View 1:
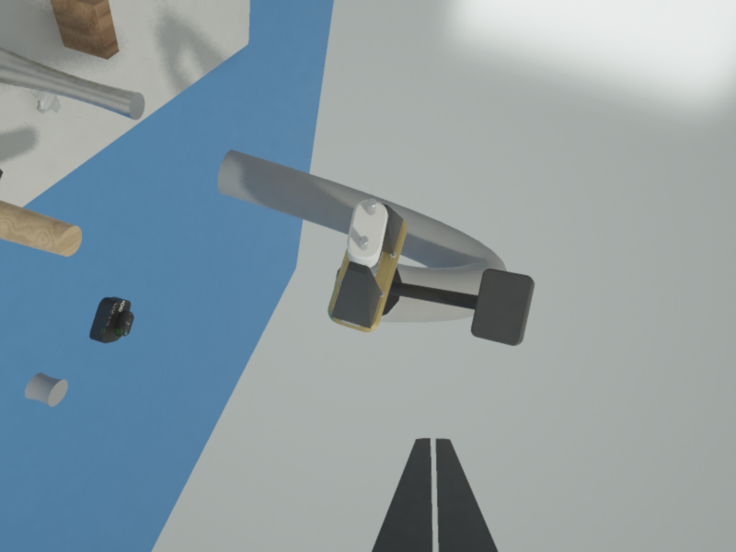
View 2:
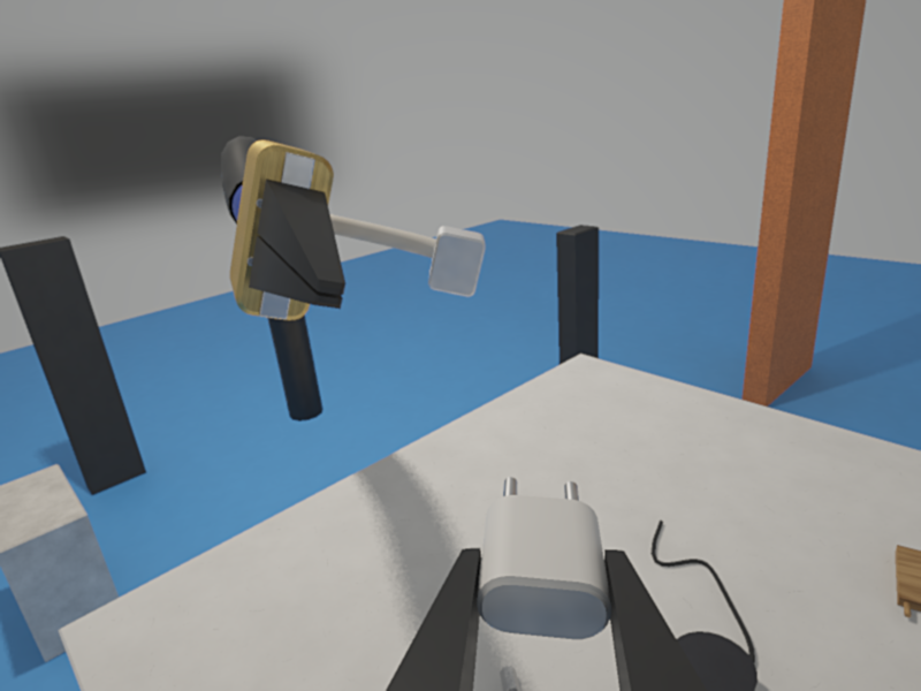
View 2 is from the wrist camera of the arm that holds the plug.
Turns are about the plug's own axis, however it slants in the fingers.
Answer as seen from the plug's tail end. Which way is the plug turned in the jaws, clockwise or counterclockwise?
Clockwise
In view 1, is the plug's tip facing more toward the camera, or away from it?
Toward
